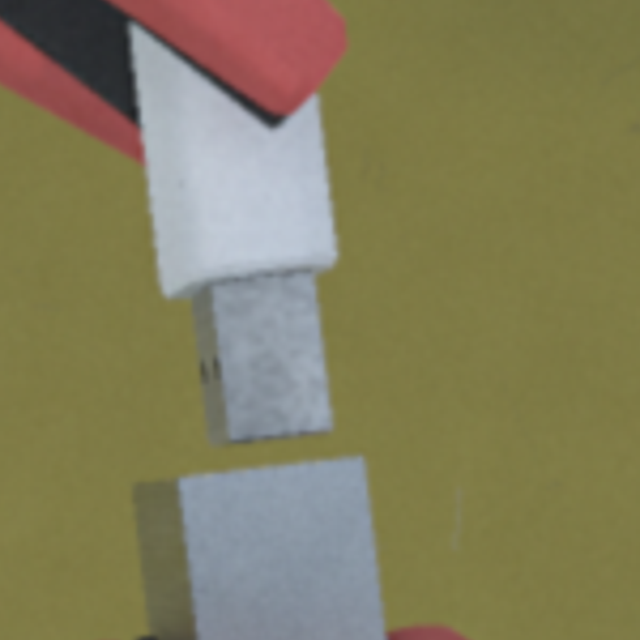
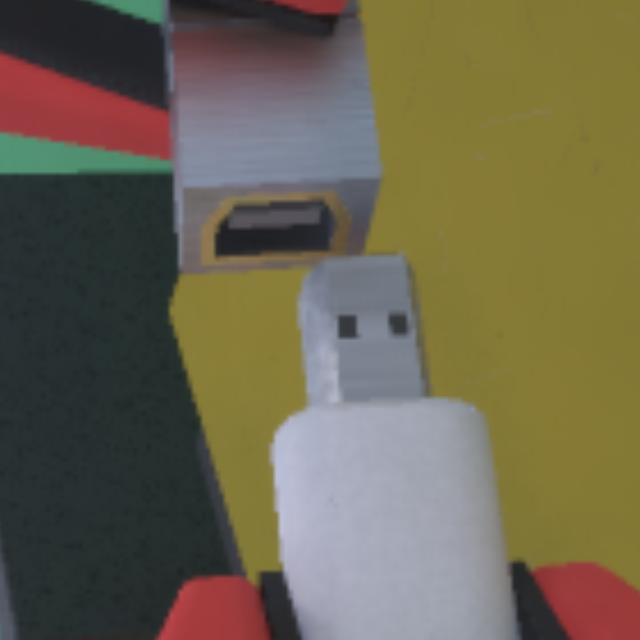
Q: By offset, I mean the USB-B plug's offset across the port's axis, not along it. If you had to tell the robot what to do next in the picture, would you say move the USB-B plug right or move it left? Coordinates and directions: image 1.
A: I'd say move it left.
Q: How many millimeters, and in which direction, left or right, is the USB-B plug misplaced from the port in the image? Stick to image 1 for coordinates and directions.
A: 2.1 mm, right
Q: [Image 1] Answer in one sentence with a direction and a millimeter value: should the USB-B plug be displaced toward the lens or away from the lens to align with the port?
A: It should be displaced 7.1 mm toward the lens.
